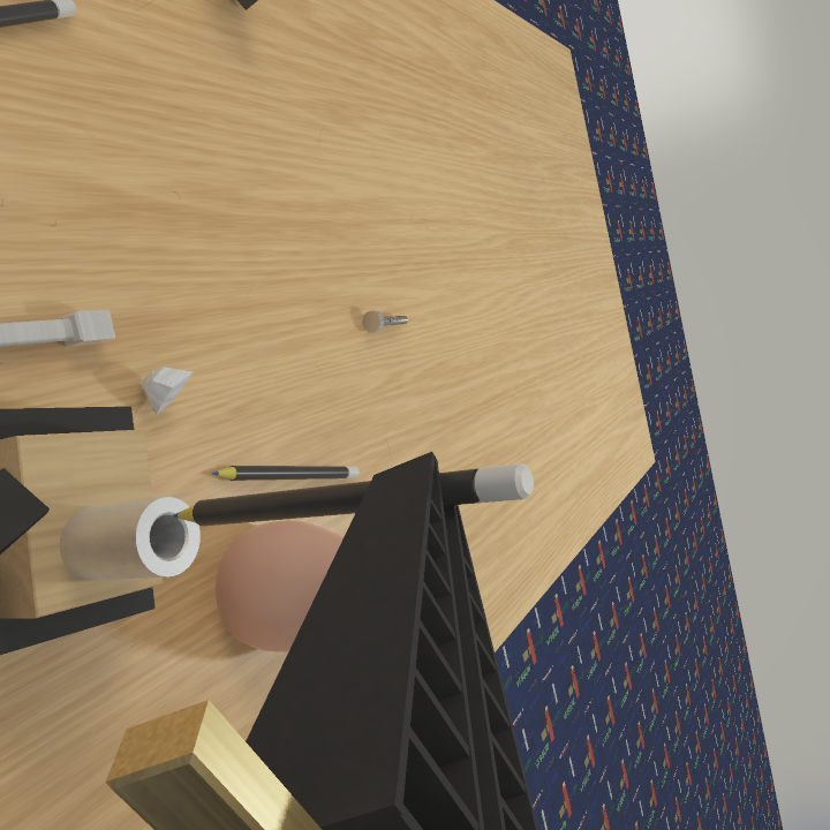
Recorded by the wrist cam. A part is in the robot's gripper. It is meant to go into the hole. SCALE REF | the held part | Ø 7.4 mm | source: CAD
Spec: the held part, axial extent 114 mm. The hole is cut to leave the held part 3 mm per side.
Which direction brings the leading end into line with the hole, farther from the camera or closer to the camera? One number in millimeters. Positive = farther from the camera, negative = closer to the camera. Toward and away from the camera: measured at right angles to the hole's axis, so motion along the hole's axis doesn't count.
6.4
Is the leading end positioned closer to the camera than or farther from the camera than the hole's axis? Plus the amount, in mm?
6.4 mm closer
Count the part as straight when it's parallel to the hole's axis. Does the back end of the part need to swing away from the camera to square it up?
Yes
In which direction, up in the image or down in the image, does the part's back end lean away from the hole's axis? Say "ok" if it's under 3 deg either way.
ok
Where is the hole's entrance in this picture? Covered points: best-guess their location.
[169, 536]
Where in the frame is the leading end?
[173, 515]
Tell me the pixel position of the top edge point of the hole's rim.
[168, 514]
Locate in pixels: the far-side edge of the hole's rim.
[186, 534]
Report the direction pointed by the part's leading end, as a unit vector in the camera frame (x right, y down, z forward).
[-0.82, 0.14, 0.56]
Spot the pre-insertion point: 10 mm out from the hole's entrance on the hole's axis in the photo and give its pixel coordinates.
[191, 534]
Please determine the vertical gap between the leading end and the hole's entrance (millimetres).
10.2
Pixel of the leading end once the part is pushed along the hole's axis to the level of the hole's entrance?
[150, 518]
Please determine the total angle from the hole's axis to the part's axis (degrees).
2
